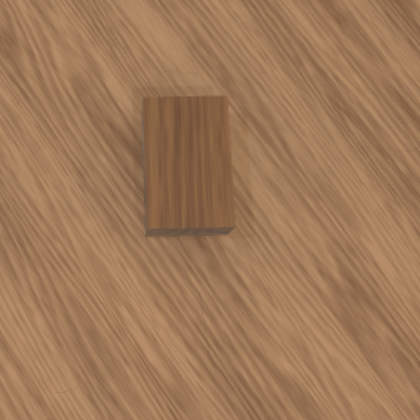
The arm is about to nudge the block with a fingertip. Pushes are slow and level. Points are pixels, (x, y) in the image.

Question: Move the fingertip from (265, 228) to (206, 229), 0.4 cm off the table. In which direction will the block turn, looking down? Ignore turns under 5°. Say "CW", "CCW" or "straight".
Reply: CW
